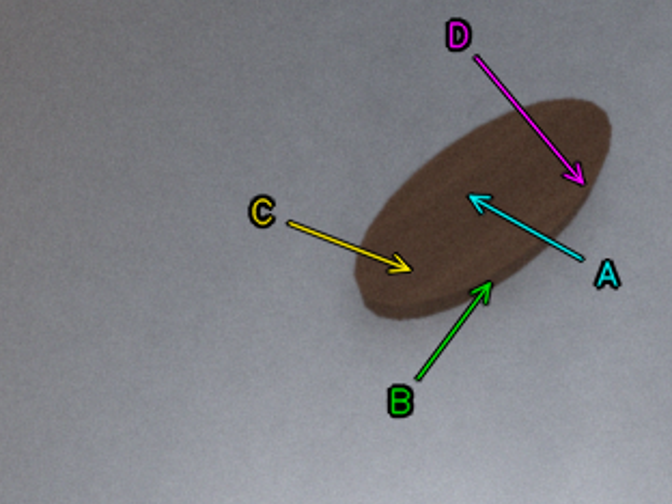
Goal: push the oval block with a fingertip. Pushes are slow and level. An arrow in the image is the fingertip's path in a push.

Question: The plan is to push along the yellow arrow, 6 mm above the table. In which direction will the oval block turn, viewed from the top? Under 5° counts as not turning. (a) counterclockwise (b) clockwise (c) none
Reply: a
